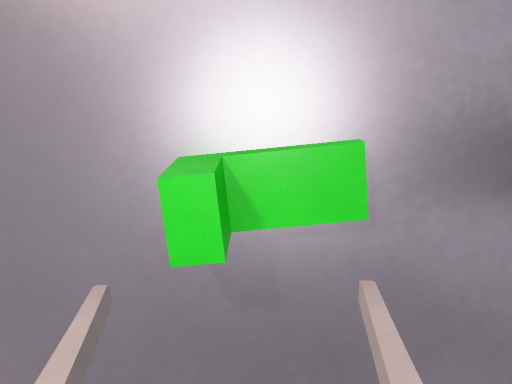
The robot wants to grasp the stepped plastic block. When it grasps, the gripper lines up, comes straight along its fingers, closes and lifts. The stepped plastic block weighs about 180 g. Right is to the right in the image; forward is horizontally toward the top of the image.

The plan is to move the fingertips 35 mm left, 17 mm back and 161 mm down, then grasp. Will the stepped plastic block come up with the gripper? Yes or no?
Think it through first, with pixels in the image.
Open fingertips: (135, 204) and (253, 201)
Their height above the table: 37 mm
Way in: clear.
The fingers overlap it by 35 mm from their tips.
Width at the pads: 33 mm
Once gripped, the pads press on it head-on.
Weight: about 180 g
Center of mass: (239, 197)
The pads can hold that.
Answer: Yes

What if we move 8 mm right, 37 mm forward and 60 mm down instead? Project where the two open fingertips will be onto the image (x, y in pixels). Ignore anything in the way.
(169, 144) and (355, 140)

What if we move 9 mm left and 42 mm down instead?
(120, 244) and (314, 241)

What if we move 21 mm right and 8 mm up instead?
(173, 305) and (437, 301)

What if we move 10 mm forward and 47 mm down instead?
(145, 215) and (336, 211)
